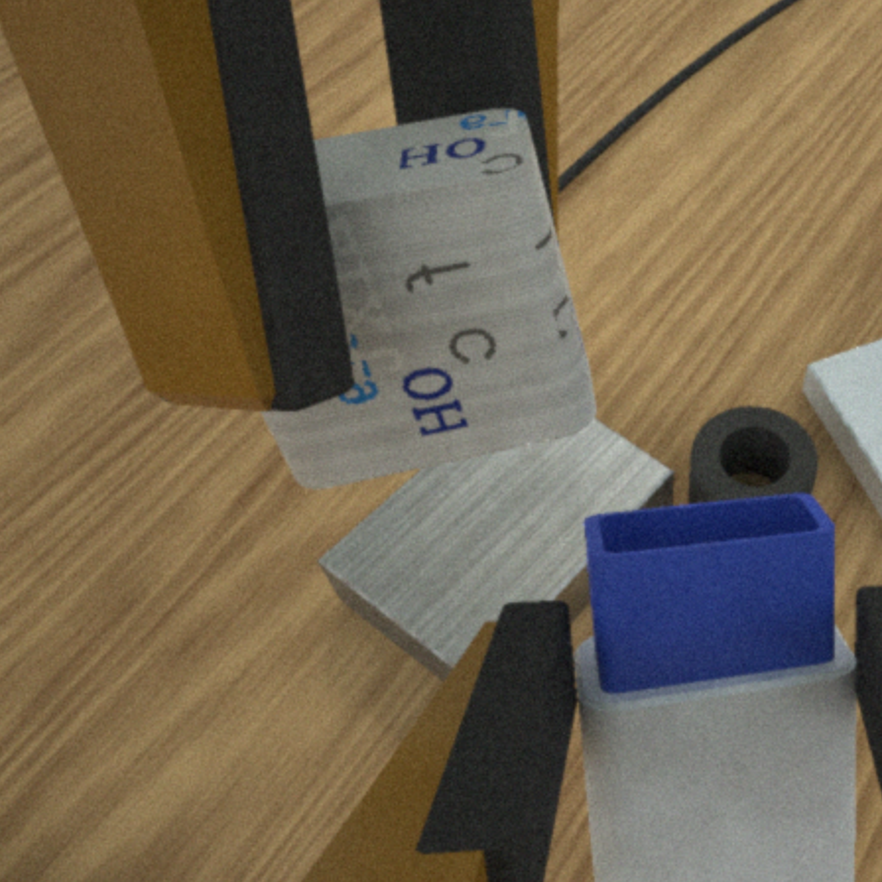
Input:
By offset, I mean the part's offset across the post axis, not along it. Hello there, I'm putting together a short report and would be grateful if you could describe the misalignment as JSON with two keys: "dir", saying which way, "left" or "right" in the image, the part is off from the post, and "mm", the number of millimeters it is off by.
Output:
{"dir": "left", "mm": 24.1}
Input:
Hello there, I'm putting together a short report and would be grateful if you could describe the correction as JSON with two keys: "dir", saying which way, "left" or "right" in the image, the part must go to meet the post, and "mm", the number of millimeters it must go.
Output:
{"dir": "right", "mm": 24.1}
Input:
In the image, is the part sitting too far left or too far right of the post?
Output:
Left
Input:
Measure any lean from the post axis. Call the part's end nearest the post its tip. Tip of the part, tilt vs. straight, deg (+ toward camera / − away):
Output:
-19°
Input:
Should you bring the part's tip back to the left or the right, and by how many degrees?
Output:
The left, 8°
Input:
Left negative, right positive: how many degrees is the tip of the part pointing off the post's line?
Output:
8°
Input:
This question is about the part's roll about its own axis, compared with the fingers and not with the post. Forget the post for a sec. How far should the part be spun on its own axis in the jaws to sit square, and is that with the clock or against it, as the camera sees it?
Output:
31 degrees with the clock
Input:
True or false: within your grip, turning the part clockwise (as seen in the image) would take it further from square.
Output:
False
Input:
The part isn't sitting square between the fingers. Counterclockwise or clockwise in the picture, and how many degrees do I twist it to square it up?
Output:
Clockwise, 31°
